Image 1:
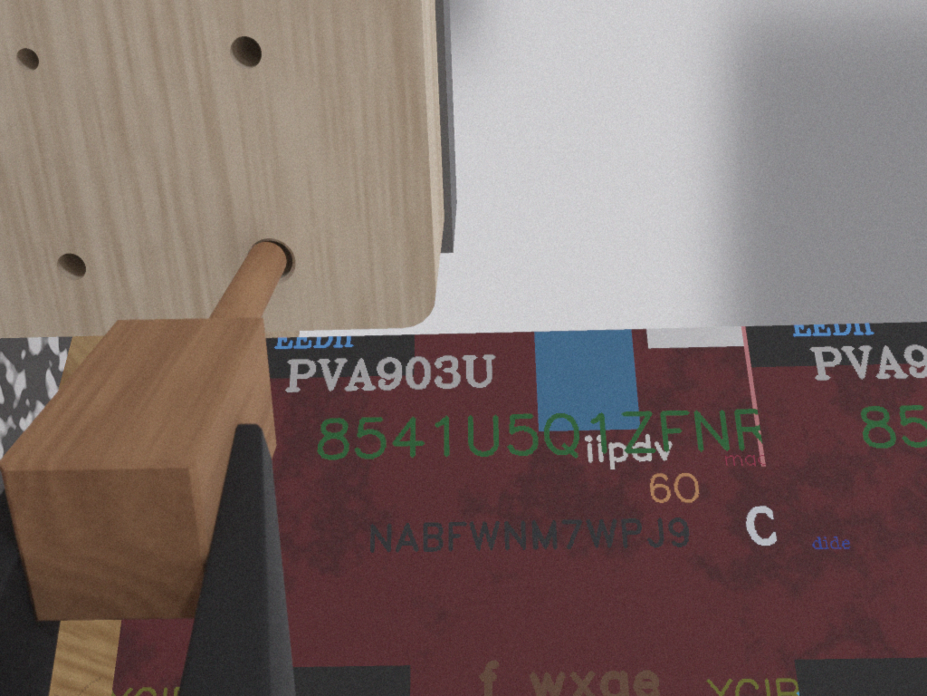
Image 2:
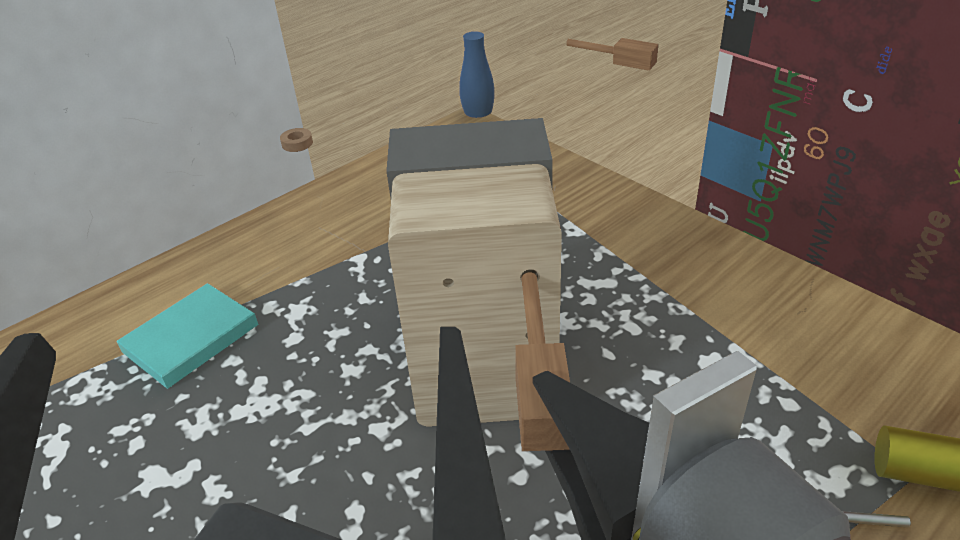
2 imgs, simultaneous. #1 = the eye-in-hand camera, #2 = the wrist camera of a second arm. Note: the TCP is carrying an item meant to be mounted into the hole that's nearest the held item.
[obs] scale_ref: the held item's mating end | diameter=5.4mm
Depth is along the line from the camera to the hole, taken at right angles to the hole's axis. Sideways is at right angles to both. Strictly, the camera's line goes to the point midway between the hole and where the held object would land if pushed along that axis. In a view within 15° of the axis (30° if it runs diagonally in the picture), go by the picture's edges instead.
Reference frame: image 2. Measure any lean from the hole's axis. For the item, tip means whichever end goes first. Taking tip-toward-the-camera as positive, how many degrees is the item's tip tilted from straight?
-1.5 degrees
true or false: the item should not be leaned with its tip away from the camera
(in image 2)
true
